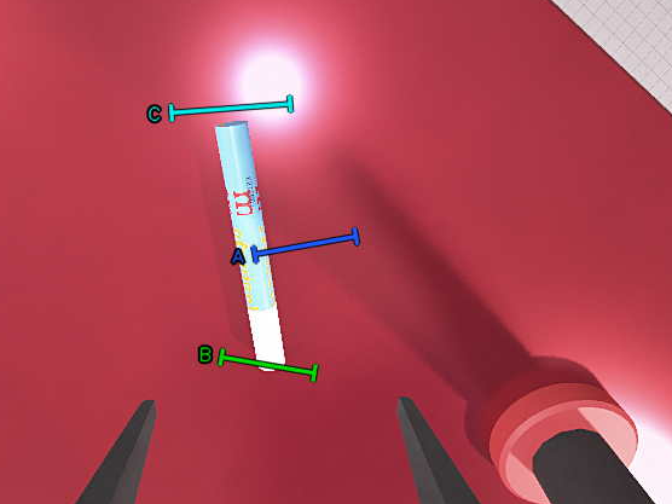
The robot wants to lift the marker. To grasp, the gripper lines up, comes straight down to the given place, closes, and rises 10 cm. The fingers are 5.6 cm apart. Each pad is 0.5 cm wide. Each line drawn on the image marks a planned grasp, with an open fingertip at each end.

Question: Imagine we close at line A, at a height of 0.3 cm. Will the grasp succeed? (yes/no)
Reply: no
